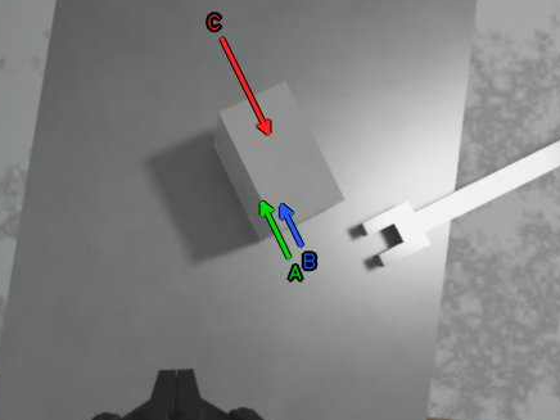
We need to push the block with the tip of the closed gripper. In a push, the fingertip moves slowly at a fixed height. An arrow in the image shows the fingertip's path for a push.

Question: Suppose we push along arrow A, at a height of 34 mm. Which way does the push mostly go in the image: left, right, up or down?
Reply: up

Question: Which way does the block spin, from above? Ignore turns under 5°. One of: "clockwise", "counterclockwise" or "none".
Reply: clockwise
